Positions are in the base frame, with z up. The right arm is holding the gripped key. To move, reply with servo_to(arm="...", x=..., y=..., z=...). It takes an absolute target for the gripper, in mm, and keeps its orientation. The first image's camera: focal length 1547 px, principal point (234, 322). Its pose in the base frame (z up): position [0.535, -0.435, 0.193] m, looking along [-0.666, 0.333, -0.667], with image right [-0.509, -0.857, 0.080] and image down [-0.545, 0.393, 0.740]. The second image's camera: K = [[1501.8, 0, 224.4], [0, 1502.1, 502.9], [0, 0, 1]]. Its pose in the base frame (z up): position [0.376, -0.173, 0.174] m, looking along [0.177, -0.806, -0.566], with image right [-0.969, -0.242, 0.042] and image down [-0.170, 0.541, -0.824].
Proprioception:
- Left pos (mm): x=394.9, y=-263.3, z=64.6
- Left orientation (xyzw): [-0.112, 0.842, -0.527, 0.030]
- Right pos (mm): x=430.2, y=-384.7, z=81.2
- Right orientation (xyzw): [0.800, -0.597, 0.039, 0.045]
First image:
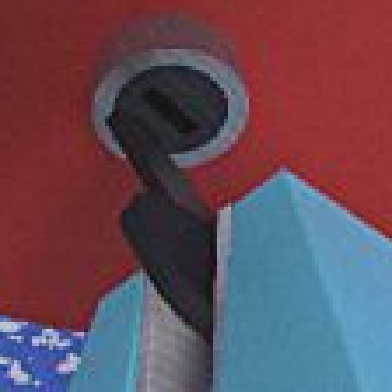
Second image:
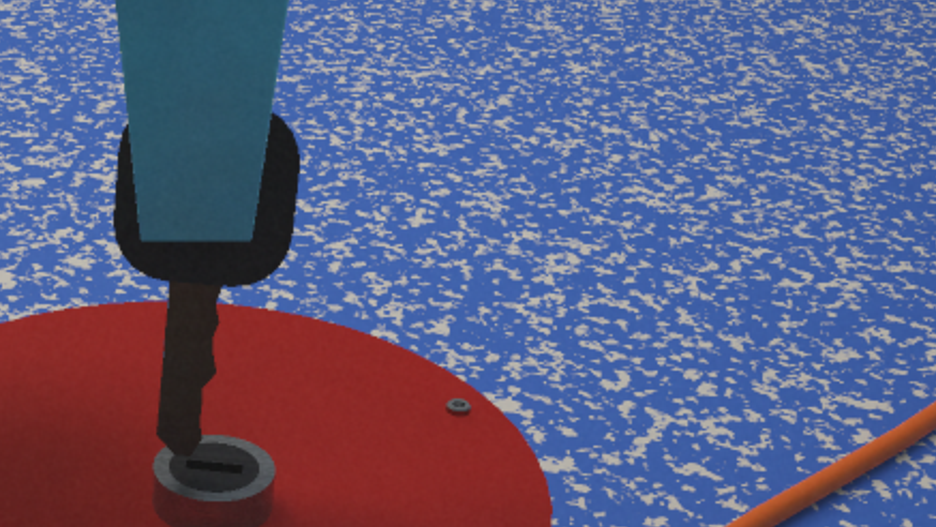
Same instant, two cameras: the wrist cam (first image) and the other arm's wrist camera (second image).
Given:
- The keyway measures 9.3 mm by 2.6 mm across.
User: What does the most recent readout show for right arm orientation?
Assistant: [0.800, -0.597, 0.039, 0.045]
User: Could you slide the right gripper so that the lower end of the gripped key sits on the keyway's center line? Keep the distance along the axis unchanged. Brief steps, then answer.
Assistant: Now at x=430.2, y=-384.7, z=81.2
Move by x=-4.6, y=-3.4, z=0.0
x: 430.2 - 4.6 = 425.6
y: -384.7 - 3.4 = -388.1
z: 81.2 + 0.0 = 81.2
Answer: servo_to(arm="right", x=425.6, y=-388.1, z=81.2)
